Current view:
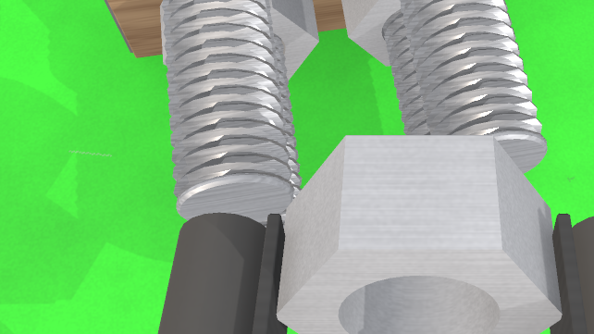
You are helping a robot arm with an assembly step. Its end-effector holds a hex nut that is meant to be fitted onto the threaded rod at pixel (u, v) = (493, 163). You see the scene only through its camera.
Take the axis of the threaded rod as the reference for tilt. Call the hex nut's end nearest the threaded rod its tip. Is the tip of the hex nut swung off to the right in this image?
Yes.
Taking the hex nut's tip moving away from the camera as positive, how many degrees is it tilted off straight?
15°
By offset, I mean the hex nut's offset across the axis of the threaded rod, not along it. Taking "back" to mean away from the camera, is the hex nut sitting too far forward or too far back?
too far forward
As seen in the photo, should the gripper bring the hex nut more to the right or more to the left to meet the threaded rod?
It should bring it more to the right.
